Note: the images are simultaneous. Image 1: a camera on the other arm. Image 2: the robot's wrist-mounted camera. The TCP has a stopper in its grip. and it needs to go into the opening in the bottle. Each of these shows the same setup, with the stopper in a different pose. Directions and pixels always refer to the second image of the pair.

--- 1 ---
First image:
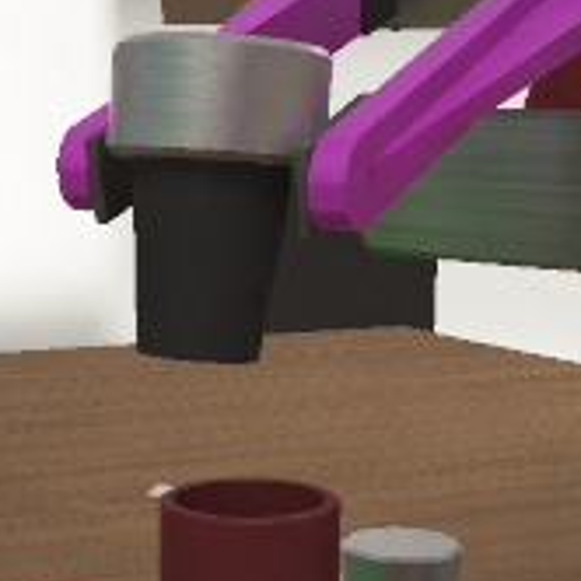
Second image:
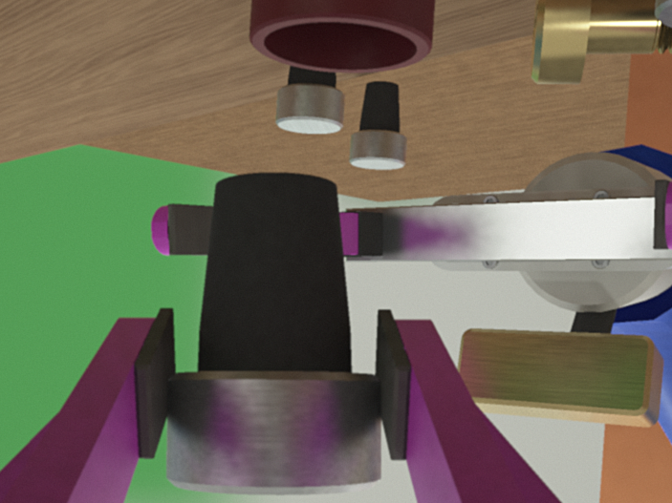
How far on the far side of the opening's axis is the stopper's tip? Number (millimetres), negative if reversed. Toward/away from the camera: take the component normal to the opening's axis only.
0.7

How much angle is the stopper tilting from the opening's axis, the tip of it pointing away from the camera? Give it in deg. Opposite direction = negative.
4

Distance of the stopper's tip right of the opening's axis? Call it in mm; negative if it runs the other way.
-7.2
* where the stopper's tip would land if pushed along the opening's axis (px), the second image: (285, 46)
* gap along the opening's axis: 18.6 mm

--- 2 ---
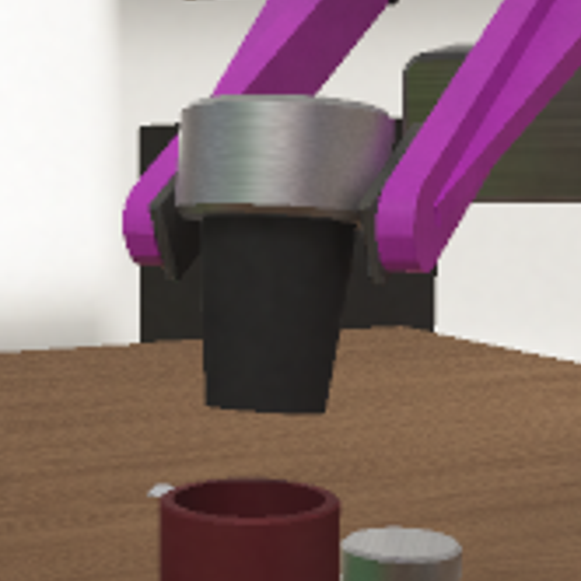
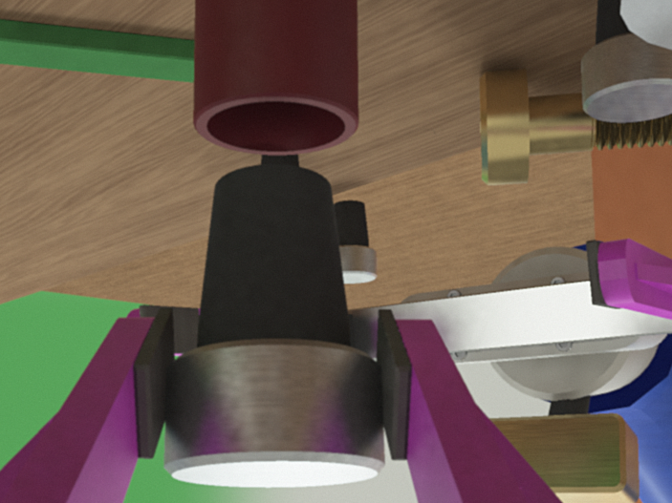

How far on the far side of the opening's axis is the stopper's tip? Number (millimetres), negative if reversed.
-5.5

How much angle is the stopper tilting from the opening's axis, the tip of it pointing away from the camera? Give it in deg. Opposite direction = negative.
8

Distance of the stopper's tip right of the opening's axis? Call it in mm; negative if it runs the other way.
-0.4
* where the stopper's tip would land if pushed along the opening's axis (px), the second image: (273, 113)
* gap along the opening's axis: 11.0 mm

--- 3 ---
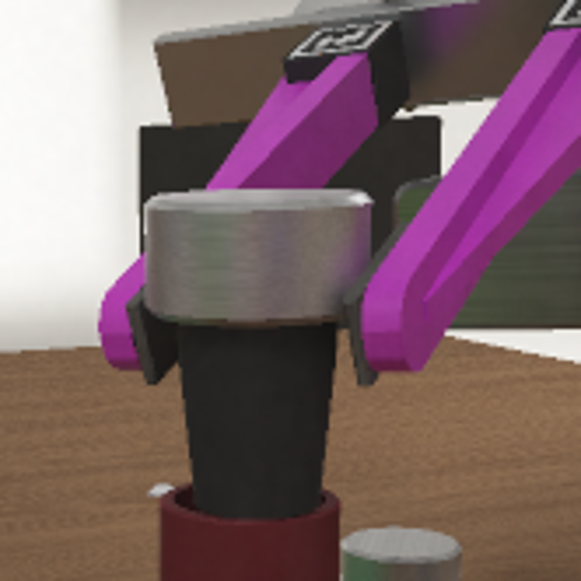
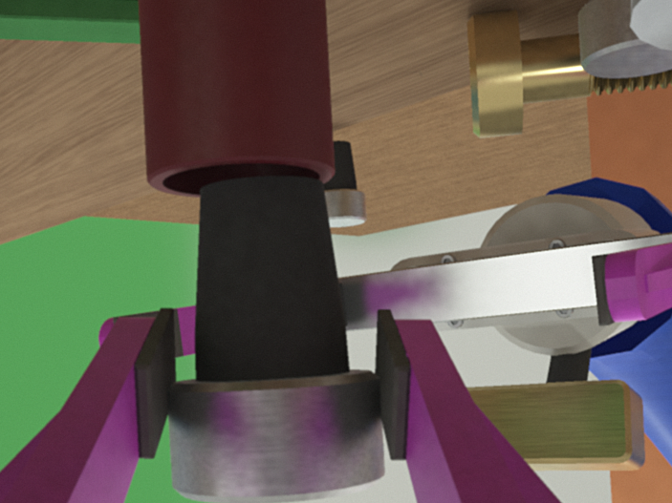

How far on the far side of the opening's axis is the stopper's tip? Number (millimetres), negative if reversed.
2.8

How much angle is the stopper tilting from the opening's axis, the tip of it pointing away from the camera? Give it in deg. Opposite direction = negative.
-2

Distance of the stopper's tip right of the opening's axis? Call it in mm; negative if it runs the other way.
2.6
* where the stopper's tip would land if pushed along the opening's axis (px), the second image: (261, 184)
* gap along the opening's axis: 0.4 mm
